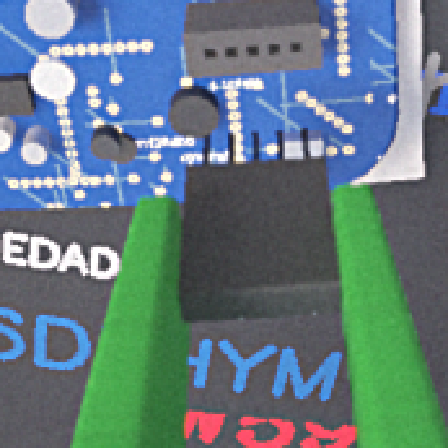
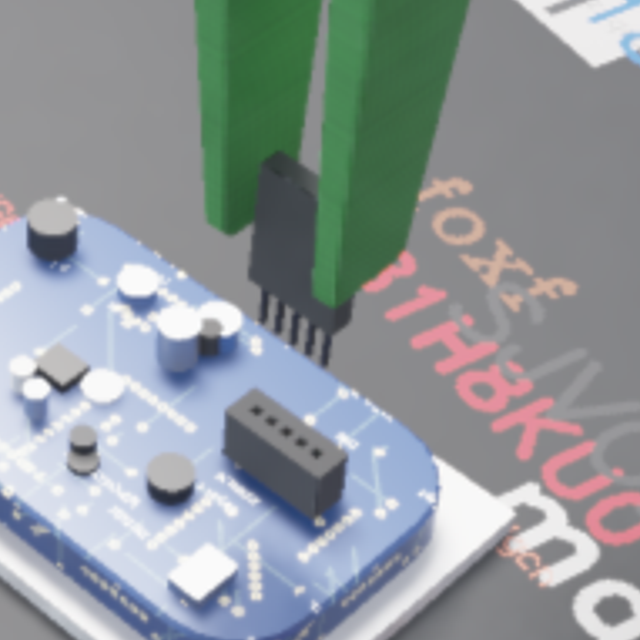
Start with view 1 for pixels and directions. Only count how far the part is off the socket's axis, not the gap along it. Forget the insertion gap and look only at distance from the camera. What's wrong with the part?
Too far from the camera.

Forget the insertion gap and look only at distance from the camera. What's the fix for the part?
Move it toward the camera.

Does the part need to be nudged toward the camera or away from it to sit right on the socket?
Toward it
